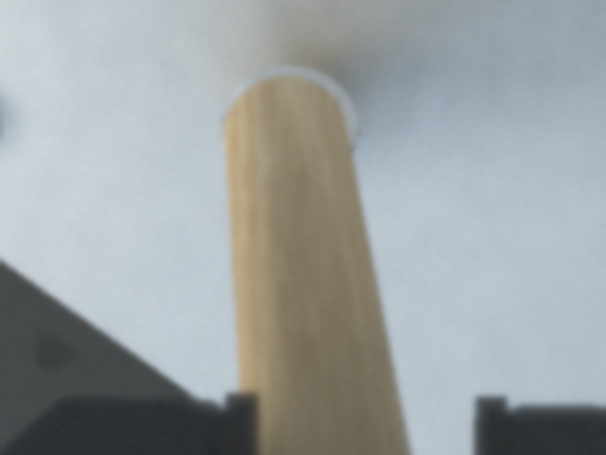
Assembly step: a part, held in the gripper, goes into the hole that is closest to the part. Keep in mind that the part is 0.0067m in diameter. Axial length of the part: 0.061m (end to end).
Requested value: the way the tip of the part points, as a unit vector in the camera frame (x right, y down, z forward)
[-0.09, -0.41, 0.91]

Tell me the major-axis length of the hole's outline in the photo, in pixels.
136 px

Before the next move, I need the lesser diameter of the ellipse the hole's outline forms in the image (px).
125 px

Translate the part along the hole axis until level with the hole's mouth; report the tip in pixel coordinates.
(285, 129)

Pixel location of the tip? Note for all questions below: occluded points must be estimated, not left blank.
(285, 132)

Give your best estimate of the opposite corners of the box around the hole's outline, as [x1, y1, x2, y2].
[222, 65, 358, 191]

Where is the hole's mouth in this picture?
(290, 129)

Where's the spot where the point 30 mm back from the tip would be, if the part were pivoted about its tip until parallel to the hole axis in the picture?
(254, 414)

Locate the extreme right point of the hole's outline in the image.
(358, 136)

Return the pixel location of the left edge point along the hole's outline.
(222, 121)

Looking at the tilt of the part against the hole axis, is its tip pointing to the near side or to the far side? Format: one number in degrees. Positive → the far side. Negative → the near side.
+1

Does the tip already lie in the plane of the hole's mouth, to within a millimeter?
yes

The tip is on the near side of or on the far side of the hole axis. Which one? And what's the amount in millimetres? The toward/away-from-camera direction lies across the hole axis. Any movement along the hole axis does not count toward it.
far side, 0.1 mm

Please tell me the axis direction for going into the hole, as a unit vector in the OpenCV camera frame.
[0.00, -0.42, 0.91]

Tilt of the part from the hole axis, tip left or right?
left
